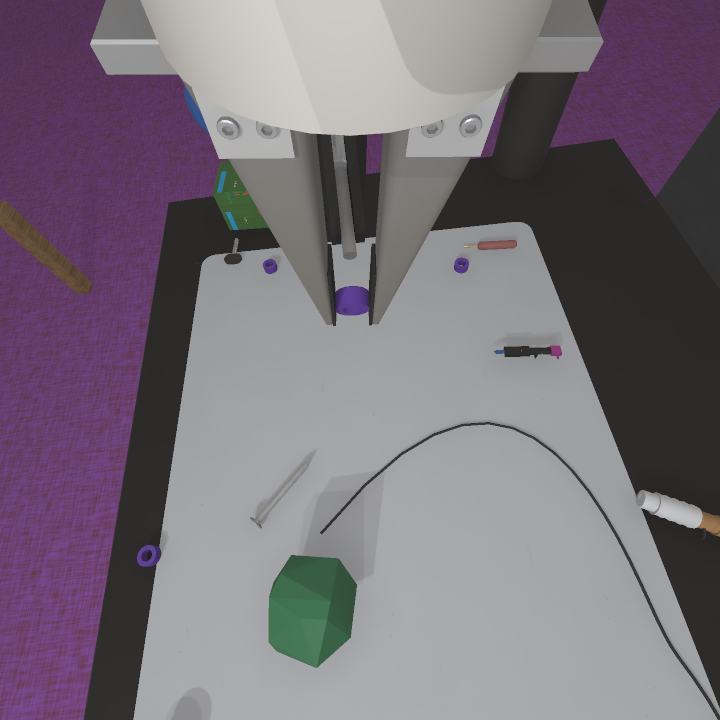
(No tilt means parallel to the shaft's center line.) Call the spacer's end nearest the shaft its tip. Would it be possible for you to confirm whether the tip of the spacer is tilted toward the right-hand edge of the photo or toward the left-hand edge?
It is tilted toward the right-hand edge.
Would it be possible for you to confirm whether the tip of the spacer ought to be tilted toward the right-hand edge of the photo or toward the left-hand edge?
It ought to be tilted toward the left-hand edge.
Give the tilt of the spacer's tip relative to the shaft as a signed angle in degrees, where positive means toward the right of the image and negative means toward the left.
+3°
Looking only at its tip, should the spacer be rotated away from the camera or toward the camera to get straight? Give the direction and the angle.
Away from the camera, 5°
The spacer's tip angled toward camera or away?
toward
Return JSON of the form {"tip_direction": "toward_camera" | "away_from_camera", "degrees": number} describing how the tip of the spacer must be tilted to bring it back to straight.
{"tip_direction": "away_from_camera", "degrees": 5}
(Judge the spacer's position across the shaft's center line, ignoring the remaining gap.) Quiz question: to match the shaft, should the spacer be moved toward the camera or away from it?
Toward it
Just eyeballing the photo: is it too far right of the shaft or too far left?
It's too far left.
